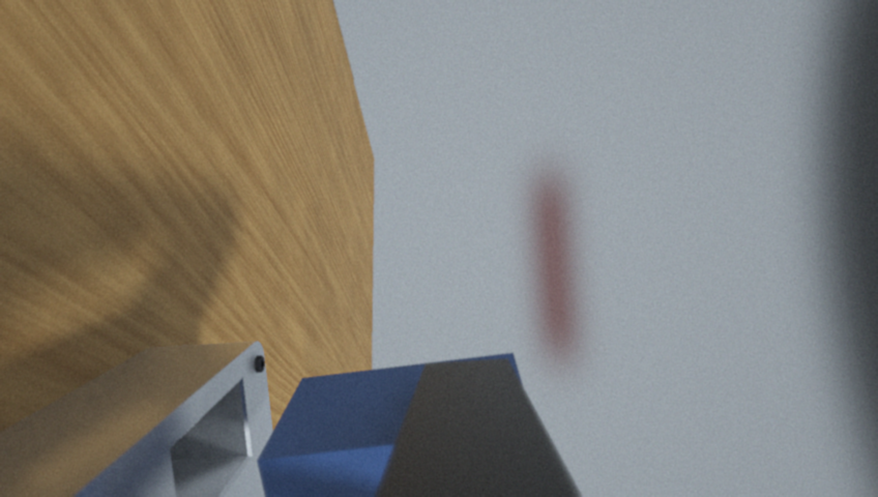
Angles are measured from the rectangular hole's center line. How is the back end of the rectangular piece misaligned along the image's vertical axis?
Tilted up
